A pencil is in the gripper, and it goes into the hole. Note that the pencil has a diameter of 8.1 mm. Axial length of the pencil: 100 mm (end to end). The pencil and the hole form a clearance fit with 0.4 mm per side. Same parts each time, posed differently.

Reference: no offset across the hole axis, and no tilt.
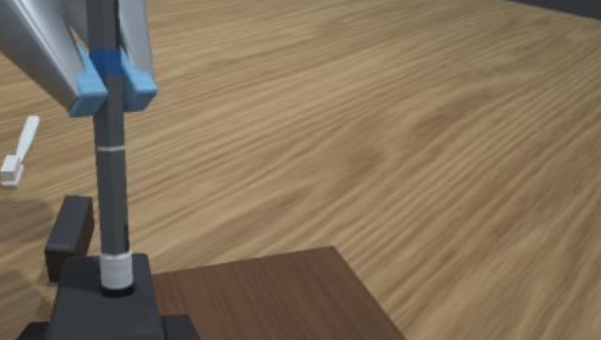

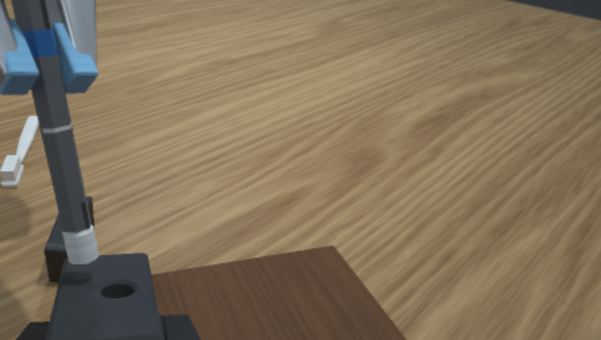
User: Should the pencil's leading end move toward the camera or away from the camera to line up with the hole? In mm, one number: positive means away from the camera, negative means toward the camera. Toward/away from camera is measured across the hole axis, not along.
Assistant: -7.0

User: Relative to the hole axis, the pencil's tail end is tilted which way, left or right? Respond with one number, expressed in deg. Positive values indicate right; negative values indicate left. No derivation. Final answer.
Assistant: -7

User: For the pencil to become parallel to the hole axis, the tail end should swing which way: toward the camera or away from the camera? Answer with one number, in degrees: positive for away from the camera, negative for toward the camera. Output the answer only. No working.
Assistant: +4
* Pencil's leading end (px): (84, 260)
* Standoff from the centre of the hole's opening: 5.7 mm

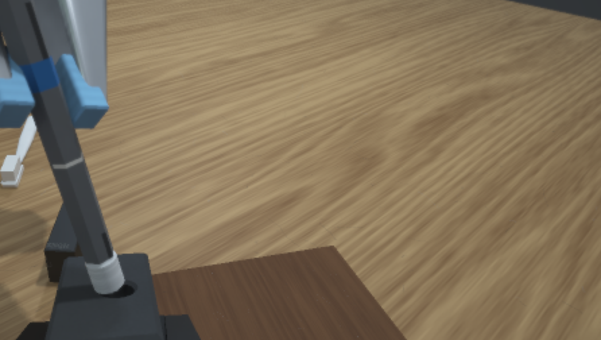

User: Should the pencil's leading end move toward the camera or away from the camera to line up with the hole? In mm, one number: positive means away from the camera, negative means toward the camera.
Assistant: +0.6

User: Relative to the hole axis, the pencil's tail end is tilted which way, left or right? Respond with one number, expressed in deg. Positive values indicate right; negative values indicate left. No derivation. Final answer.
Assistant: -12

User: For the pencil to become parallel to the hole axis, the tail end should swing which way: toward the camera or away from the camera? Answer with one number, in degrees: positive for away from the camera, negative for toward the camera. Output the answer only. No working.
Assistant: +10
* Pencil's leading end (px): (110, 286)
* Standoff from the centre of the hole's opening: 1.0 mm

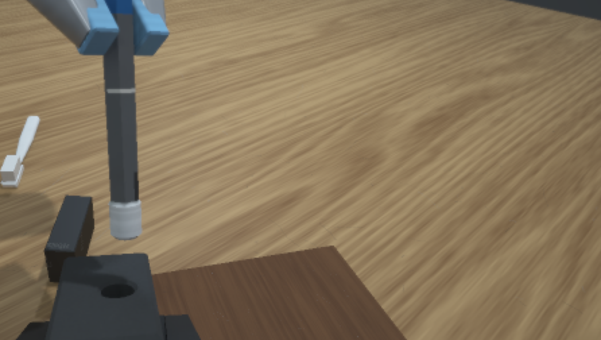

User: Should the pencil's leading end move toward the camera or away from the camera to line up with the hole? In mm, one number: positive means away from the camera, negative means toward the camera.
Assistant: -1.7

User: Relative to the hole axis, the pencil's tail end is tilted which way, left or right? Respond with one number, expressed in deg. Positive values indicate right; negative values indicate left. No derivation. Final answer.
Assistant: 0

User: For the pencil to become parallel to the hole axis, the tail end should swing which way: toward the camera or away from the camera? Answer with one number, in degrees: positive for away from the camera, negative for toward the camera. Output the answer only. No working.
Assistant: 0
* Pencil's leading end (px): (126, 236)
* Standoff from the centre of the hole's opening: 13.8 mm

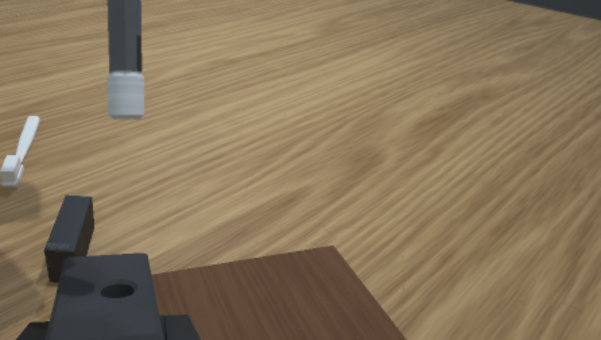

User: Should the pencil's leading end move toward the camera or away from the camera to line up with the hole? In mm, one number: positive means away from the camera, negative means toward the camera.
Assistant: +5.5

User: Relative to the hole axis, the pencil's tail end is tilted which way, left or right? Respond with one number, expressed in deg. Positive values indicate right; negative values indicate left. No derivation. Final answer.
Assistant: +1

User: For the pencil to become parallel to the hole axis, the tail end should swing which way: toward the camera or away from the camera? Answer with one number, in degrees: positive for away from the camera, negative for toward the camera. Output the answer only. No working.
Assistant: -5
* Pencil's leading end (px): (126, 119)
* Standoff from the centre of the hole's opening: 44.3 mm

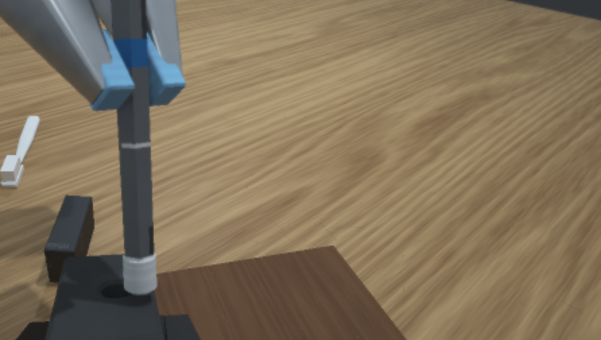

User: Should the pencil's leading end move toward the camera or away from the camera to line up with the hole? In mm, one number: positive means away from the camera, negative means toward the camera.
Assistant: +6.9

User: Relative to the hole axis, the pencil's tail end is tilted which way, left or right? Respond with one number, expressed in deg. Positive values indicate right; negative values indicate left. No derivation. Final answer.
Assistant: 0

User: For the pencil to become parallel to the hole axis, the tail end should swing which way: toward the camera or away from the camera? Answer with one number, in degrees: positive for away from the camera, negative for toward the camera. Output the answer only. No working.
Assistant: +1
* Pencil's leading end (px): (140, 289)
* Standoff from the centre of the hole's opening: 2.8 mm

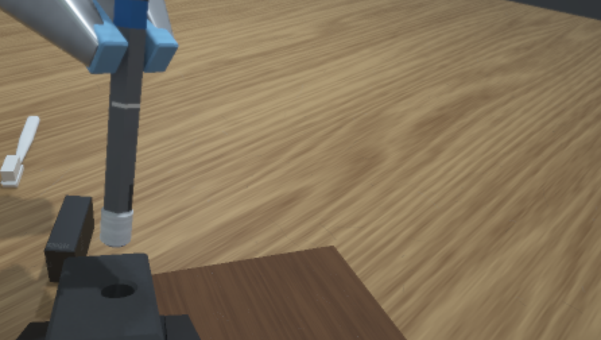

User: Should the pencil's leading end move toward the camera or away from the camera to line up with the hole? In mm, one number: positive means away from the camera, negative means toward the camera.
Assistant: -3.4

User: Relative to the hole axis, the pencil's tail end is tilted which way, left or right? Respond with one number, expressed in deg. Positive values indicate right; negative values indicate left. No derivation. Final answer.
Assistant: +6

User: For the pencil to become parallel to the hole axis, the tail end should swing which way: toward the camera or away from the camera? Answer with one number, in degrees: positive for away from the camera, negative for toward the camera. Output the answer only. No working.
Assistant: +8
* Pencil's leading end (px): (115, 241)
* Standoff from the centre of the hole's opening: 11.7 mm

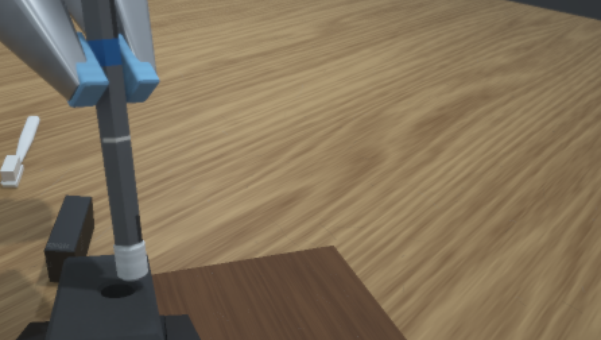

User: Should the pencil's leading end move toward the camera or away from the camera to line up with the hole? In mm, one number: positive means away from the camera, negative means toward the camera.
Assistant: -0.2

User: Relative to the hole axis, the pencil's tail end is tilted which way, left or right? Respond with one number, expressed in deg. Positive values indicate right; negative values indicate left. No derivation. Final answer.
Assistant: -5

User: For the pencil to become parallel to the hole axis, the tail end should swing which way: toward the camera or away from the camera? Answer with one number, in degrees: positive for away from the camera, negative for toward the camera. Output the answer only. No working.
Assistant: +1
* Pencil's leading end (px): (133, 275)
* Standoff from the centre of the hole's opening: 3.2 mm
